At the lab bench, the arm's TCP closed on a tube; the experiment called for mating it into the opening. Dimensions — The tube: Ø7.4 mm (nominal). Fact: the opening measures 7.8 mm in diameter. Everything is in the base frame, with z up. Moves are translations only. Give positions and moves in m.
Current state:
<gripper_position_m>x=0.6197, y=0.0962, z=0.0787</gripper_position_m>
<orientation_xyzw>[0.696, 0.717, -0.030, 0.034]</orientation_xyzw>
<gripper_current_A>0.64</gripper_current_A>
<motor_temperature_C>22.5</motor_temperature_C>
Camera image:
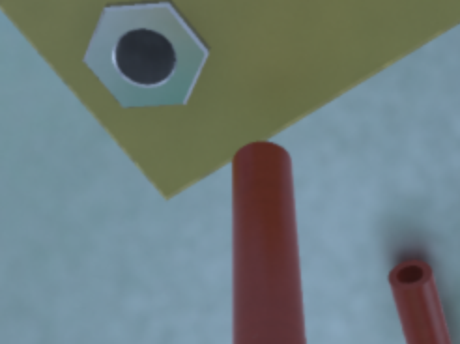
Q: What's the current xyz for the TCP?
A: x=0.6197, y=0.0962, z=0.0787
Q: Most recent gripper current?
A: 0.64 A
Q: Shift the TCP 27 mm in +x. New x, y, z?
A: x=0.6467, y=0.0962, z=0.0787
